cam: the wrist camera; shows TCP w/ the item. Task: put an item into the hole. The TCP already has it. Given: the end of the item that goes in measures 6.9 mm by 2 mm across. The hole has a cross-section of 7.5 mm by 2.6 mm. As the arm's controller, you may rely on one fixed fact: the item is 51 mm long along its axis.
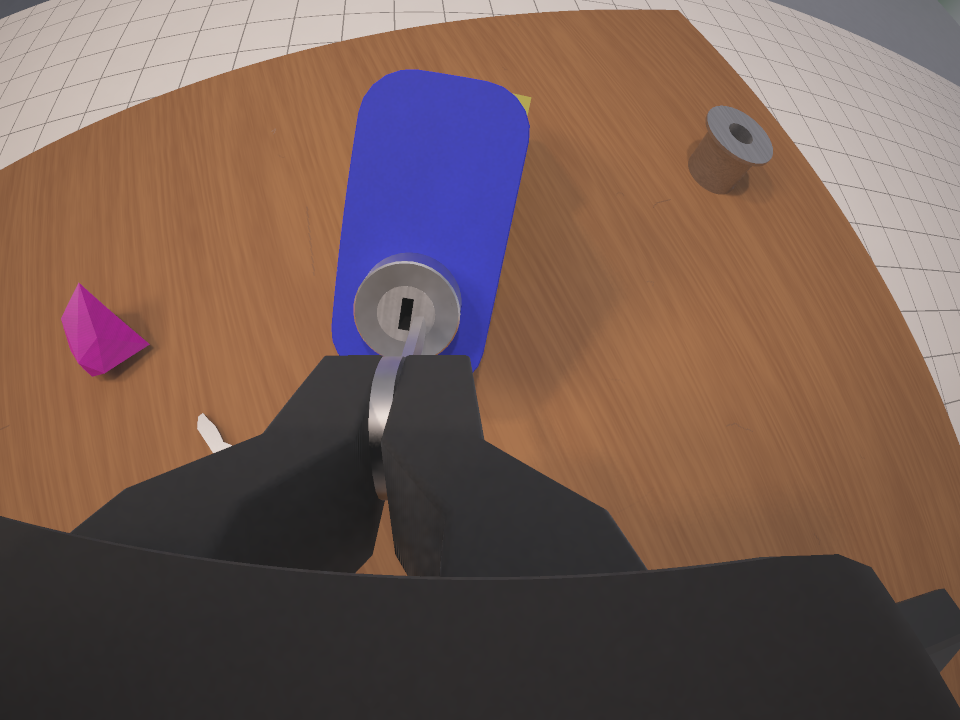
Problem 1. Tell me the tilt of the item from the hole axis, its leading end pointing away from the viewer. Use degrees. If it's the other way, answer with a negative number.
0

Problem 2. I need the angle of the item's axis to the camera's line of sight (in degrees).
22 degrees

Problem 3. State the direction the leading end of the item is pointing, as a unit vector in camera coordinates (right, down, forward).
[0.00, -0.42, 0.91]

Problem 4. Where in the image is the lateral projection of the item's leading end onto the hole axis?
(404, 316)

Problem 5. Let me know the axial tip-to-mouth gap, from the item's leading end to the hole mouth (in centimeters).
0.17 cm

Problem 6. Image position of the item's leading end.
(421, 326)

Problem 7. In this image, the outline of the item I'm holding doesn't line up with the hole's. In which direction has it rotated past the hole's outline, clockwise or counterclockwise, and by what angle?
Counterclockwise, 11°.

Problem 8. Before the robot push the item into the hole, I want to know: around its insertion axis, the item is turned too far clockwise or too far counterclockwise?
Too far counterclockwise

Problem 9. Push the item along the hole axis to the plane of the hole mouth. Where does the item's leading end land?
(421, 324)

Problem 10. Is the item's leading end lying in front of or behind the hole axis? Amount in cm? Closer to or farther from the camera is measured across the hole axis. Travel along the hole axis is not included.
Behind, 0.10 cm

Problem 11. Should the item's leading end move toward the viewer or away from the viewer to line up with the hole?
Toward

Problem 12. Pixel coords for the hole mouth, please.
(405, 314)

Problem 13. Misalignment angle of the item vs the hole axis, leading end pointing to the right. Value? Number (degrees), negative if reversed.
0

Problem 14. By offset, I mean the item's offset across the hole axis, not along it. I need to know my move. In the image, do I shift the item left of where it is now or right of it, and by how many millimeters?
Left of it, 4.0 mm

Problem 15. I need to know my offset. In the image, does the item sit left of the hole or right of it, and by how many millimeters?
Right of it, 4.0 mm

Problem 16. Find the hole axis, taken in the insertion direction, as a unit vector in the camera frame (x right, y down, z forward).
[0.00, -0.42, 0.91]
